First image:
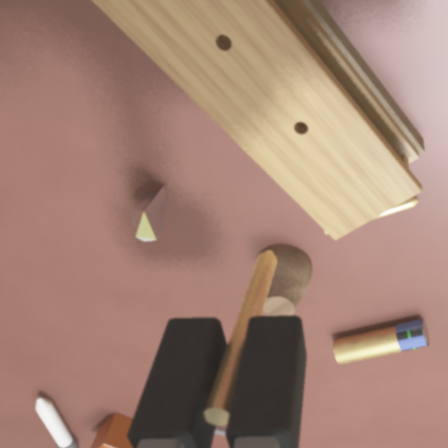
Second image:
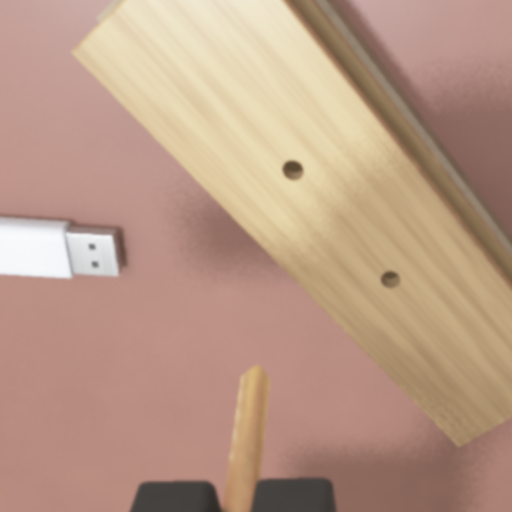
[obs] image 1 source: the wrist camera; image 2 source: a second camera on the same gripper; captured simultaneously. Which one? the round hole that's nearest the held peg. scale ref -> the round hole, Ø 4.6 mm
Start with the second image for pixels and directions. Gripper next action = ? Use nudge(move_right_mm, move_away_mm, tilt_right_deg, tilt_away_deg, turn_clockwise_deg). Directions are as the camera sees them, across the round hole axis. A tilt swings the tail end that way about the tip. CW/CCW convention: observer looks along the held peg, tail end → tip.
nudge(-1.2, -5.0, -3, -6, 0)
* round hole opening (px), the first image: (301, 128)
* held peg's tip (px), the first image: (269, 253)
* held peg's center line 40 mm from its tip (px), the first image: (223, 396)
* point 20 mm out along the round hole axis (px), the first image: (293, 162)
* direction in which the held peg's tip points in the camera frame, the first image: [0.05, -0.58, 0.81]
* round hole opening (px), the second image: (293, 170)
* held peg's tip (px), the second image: (257, 369)
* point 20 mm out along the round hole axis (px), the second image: (284, 210)
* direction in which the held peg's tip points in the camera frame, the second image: [-0.06, -0.69, 0.72]
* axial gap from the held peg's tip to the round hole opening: 64.6 mm
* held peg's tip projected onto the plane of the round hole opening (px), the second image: (293, 193)
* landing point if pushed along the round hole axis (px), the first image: (300, 113)
